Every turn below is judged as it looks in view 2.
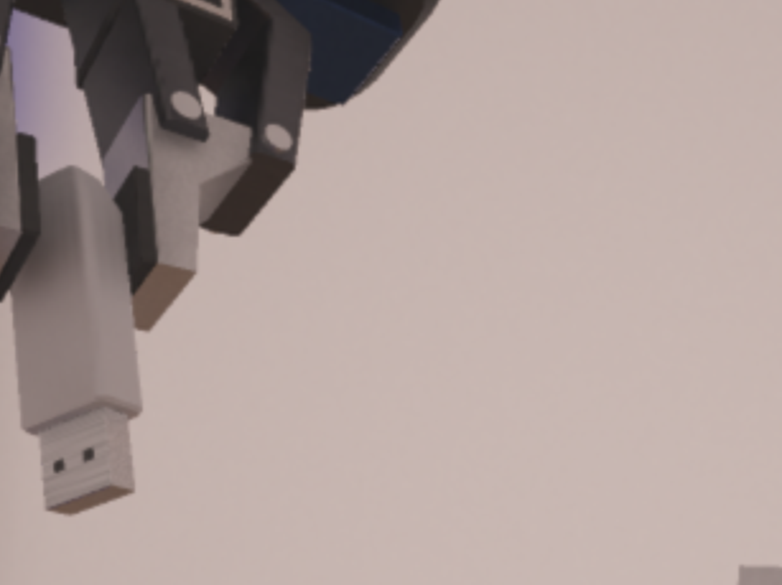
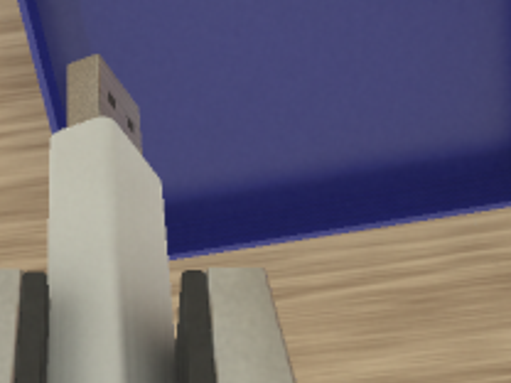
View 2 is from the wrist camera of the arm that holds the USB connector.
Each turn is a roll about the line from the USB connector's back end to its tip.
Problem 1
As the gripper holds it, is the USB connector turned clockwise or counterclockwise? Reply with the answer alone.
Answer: counterclockwise
